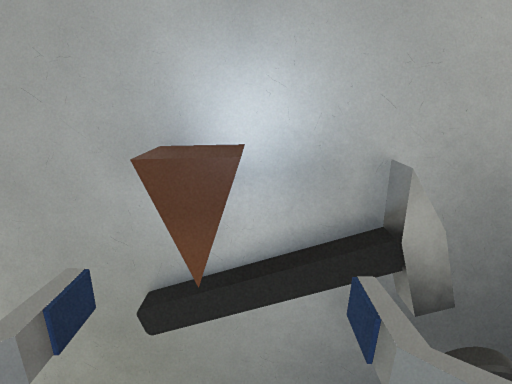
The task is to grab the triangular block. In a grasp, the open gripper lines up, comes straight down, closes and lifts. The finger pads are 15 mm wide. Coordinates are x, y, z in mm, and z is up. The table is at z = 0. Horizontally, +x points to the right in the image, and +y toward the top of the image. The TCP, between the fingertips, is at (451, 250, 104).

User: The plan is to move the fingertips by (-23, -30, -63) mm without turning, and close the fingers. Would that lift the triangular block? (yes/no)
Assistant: yes
